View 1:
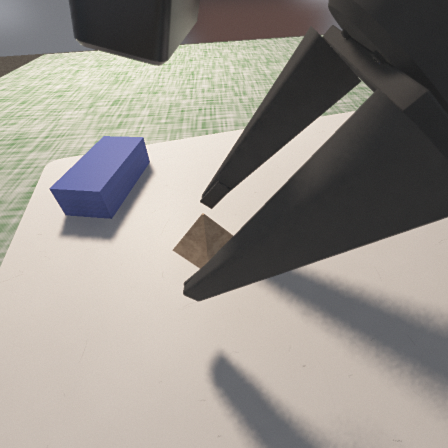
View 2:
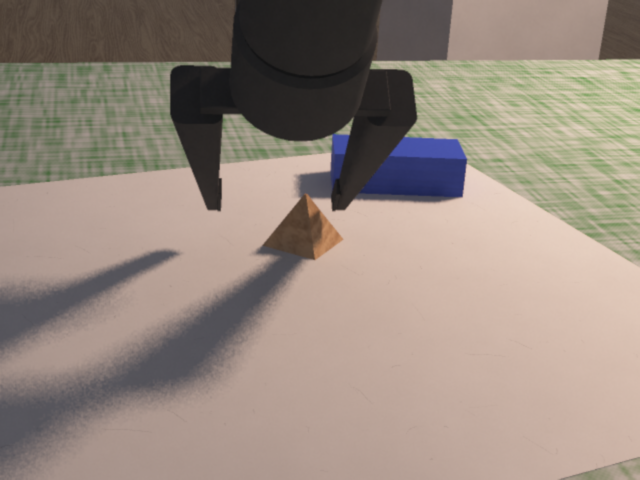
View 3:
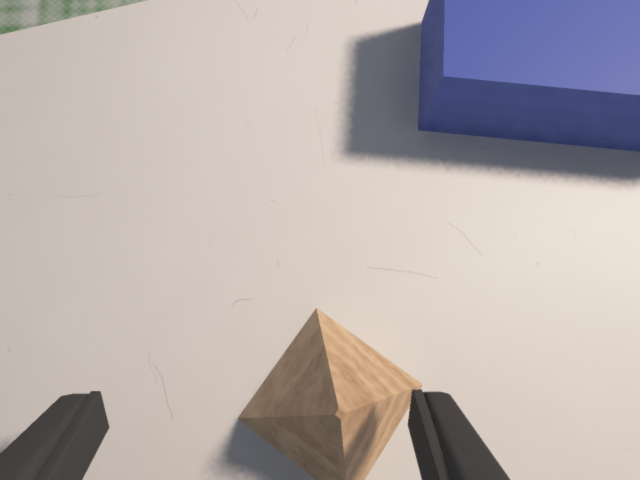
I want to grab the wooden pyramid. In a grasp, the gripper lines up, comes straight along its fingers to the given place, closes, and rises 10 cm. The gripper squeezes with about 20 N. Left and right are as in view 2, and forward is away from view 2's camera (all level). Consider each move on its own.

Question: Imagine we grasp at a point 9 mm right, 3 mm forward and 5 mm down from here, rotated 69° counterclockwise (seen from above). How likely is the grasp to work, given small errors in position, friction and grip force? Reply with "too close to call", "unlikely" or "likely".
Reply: too close to call

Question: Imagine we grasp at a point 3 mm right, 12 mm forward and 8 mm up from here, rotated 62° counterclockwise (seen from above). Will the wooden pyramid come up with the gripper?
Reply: No.

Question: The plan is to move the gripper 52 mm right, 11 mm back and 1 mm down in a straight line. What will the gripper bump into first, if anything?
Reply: Nothing
